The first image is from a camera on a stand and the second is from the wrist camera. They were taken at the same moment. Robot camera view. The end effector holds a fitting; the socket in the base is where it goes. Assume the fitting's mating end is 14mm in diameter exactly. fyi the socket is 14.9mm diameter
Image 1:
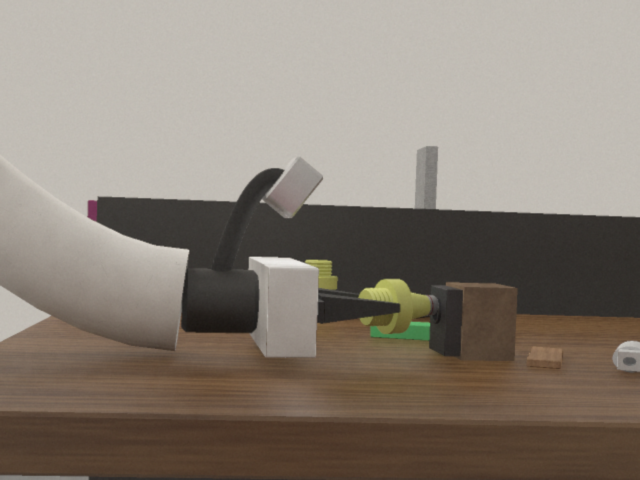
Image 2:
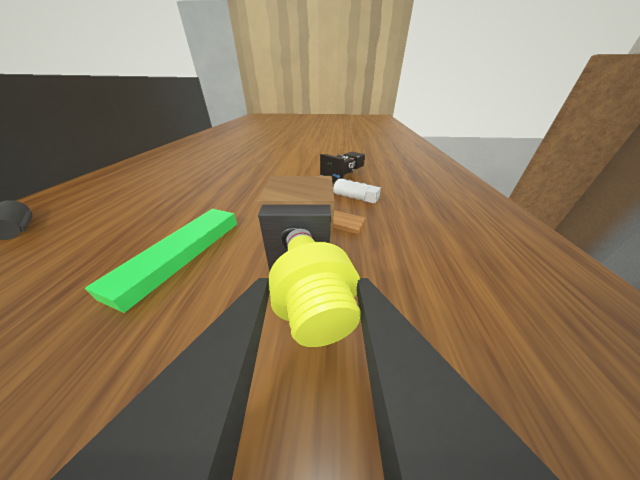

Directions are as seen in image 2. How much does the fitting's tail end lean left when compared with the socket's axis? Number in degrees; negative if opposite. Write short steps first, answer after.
Tip at (298, 238)
50 mm back along its center line: (324, 318)
If it were straight, that would be at (288, 320)
The difference has a component of 36.4 px right
At about 2.7 px/mm, that's 36.4 / 2.7 = 13.5 mm
Its tail end leans asin(13.5 / 50) = 16° that way, so its tip points left
Final answer: -16
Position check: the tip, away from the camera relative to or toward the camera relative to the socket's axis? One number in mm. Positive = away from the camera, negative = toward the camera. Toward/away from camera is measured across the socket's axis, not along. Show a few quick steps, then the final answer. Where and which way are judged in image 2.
Image 2: tip at (298, 238), socket at (294, 242)
Image 1: tip at (433, 305), socket at (434, 310)
Let g be the gap along the axis, d the offset away from image 2's camera, and s the offset to the right in image 2
s ≈ 2.0 mm
In image 2 it looks -2.3 mm out along the axis: 0.62 g + 0.79 d - 0.01 s = -2.3
In image 1 it looks 1.0 mm out along the axis: 0.96 g + 0.08 d - 0.27 s = 1.0
Solving: g = 2.0 mm, d = -4.4 mm
Final answer: -4.4
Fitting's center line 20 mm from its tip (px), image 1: (408, 306)
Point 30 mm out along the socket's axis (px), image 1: (393, 309)
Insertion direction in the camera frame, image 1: [0.99, 0.03, 0.16]
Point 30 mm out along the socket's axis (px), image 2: (288, 282)
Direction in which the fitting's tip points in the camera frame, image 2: [-0.27, -0.60, 0.75]
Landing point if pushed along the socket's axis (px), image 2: (299, 236)
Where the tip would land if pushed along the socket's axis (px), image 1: (435, 305)
